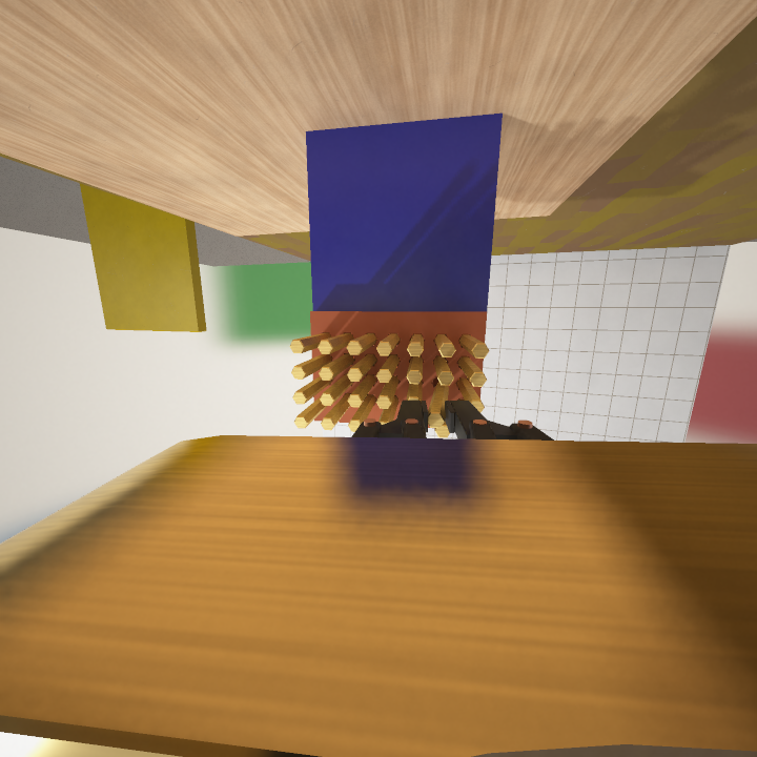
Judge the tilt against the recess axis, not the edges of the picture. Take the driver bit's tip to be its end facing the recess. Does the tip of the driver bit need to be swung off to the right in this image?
No.
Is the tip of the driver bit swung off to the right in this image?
Yes.
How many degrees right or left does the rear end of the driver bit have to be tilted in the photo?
6° right.
